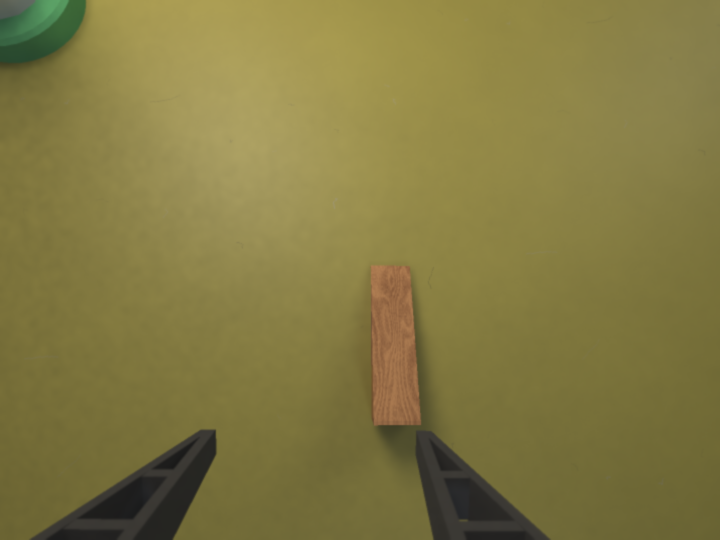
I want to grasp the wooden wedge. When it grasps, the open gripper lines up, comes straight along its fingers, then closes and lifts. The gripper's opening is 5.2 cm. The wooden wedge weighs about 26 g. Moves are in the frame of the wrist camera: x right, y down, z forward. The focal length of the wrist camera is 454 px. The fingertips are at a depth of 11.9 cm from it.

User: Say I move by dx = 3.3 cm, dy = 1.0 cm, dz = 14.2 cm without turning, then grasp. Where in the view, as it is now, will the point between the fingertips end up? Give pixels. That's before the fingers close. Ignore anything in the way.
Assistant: (397, 366)

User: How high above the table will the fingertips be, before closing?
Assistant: 1.9 cm

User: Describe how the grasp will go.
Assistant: It's held firmly, and lifts cleanly.

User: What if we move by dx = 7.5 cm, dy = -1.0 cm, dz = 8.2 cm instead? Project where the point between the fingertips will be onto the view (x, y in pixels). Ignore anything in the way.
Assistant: (502, 348)

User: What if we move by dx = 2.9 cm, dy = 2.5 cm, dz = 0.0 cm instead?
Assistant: (427, 537)

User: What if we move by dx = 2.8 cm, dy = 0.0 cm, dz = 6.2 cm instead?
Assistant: (400, 382)

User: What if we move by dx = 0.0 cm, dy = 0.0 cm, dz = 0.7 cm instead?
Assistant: (318, 432)

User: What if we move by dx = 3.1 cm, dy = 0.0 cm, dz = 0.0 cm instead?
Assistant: (433, 442)

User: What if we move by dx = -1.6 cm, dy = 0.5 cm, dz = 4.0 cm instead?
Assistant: (282, 413)
